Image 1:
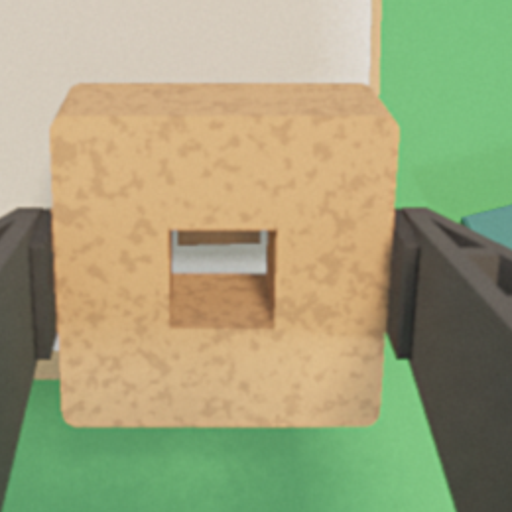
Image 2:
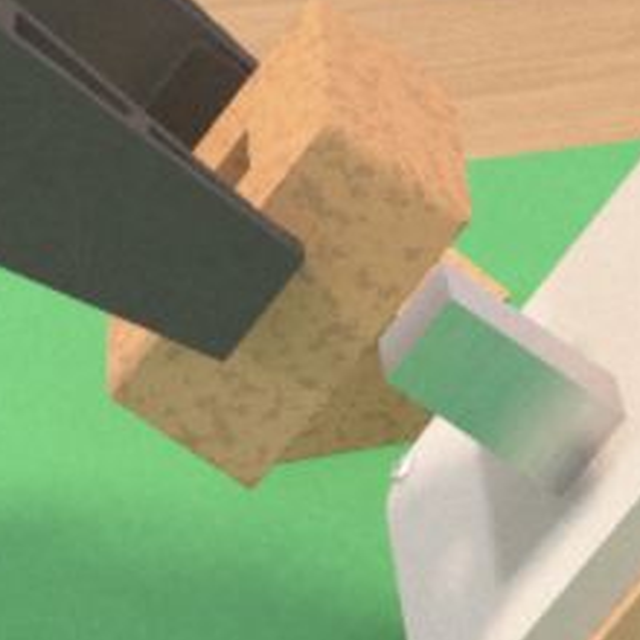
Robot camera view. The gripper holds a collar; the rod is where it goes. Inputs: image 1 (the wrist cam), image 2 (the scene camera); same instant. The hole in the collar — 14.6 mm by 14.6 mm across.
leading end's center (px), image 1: (219, 228)
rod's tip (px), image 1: (218, 205)
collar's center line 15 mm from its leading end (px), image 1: (221, 262)
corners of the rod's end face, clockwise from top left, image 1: (174, 166), (259, 163), (260, 243), (177, 246)
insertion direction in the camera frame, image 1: [0.00, -0.36, 0.93]
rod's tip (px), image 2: (414, 319)
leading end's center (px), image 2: (353, 286)
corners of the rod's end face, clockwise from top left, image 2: (442, 258), (451, 297), (385, 380), (378, 340)
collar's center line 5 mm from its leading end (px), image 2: (321, 265)
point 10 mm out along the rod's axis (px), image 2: (350, 276)
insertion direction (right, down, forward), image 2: [0.81, 0.52, 0.27]
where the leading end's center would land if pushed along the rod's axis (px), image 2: (409, 324)
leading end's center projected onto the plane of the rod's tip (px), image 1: (218, 210)
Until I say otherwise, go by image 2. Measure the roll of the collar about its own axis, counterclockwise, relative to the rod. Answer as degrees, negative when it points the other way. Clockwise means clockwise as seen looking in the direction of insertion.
-2
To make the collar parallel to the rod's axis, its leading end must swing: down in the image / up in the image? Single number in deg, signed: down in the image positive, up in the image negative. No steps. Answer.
0
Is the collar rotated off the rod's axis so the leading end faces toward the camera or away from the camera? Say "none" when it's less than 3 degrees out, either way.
none
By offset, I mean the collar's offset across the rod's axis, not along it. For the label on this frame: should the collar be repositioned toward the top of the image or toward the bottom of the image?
Top
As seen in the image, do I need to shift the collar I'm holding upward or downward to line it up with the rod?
upward
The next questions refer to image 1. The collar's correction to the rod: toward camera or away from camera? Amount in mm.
Toward camera, 0.9 mm.
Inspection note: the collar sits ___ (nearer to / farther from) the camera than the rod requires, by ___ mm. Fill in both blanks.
Farther from, 0.9 mm
